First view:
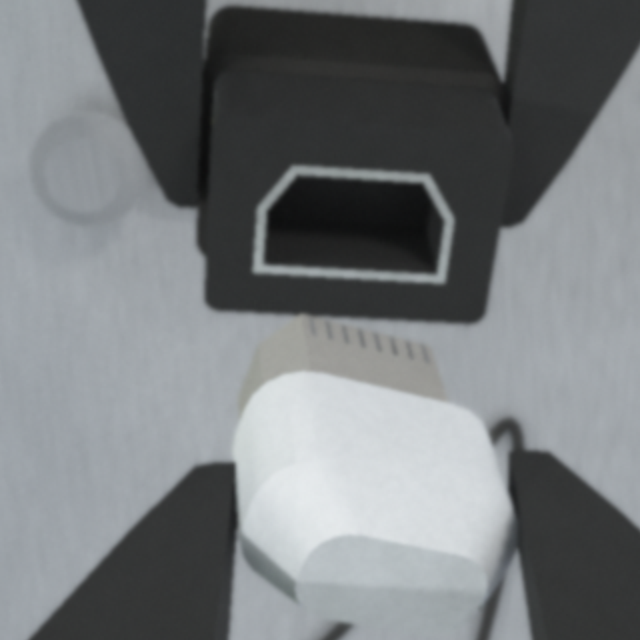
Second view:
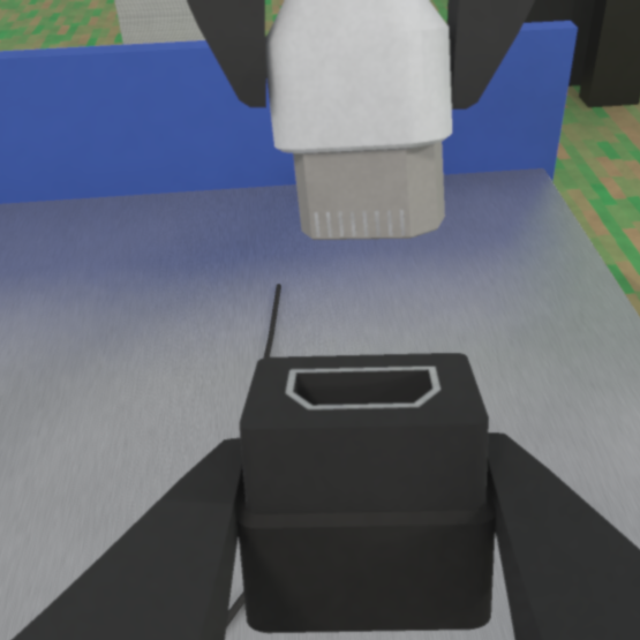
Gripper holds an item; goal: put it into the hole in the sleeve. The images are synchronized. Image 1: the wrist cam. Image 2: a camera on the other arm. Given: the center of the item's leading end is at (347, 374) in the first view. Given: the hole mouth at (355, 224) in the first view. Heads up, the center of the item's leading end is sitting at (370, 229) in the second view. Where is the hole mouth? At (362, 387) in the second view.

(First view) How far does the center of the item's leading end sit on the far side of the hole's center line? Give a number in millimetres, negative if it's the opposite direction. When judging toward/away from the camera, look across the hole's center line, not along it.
5.4
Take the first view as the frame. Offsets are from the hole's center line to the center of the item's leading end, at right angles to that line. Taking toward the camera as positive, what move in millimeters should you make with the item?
5.4 mm
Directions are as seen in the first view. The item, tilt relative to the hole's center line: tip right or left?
left
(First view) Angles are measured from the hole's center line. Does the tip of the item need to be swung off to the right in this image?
Yes.
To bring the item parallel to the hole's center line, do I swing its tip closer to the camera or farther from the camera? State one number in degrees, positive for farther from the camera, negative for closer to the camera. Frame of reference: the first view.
0
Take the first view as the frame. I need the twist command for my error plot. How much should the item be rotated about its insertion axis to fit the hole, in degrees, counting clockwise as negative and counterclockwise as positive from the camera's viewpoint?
14°
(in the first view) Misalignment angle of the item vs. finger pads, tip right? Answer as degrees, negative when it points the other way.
-6
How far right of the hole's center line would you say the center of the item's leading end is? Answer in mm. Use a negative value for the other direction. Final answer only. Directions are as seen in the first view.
-2.7
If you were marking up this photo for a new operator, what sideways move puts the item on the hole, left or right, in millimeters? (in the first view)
Right, 2.7 mm
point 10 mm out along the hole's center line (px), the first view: (361, 267)
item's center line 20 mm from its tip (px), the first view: (373, 495)
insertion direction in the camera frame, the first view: [-0.07, -0.51, 0.86]
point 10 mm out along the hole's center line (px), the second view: (361, 323)
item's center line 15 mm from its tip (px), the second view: (361, 122)
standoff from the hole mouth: 22.3 mm
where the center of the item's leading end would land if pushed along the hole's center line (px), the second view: (372, 371)
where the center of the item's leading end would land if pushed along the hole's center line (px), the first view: (336, 268)
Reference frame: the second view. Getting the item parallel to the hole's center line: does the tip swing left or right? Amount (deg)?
3° left
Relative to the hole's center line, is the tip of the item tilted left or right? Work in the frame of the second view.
right
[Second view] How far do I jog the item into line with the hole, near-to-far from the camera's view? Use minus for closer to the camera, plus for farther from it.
-5.9 mm
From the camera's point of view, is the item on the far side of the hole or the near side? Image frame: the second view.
The far side
